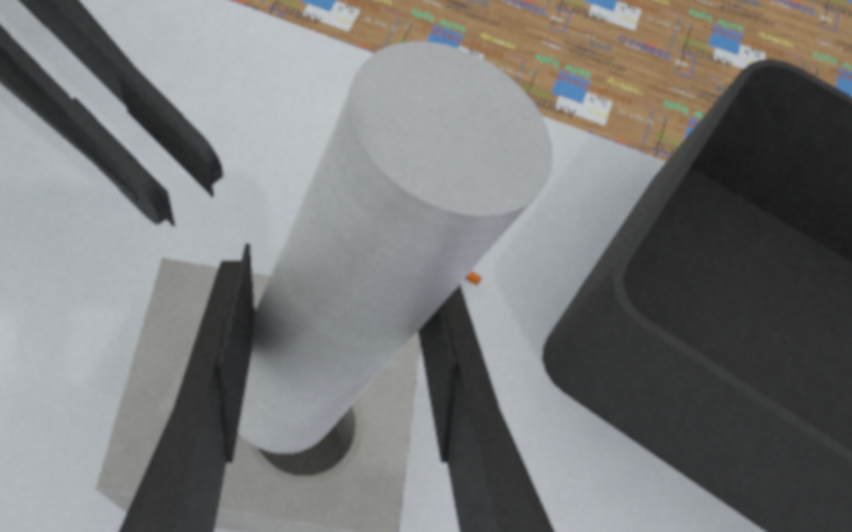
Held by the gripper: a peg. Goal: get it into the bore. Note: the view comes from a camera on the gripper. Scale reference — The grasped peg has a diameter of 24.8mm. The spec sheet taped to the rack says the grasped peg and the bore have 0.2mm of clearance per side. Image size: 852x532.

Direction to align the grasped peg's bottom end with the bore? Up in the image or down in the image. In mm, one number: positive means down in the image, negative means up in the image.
-0.1
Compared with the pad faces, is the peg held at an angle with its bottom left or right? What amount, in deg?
16 degrees left
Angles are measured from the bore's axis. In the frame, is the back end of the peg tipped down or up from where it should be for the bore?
up
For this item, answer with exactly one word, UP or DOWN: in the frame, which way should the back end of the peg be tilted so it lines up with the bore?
DOWN
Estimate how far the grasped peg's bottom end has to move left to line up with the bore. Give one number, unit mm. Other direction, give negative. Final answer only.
-5.6
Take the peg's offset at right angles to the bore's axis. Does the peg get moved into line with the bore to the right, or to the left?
right
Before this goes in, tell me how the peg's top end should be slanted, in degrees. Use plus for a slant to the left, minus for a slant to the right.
+12°
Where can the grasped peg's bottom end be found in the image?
[281, 396]
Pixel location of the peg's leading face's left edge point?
[224, 391]
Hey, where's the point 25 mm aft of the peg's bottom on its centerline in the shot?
[310, 350]
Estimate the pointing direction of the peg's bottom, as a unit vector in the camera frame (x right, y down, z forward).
[-0.28, 0.46, 0.84]
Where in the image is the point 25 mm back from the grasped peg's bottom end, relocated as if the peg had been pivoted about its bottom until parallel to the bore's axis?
[282, 357]
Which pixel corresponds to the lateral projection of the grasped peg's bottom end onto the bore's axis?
[307, 396]
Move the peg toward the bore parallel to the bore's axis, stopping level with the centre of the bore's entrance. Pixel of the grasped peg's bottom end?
[281, 422]
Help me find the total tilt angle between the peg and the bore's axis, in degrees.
13
